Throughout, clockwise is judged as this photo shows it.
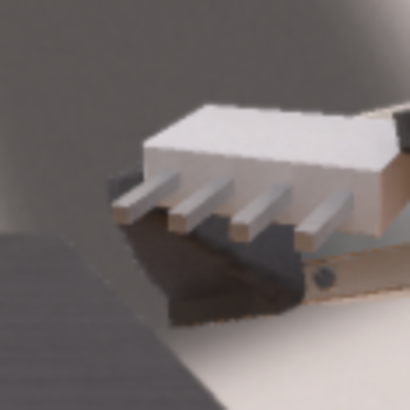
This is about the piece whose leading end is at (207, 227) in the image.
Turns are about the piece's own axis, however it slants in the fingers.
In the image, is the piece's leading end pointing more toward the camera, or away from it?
toward
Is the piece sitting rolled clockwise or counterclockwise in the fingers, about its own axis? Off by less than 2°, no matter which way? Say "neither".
clockwise
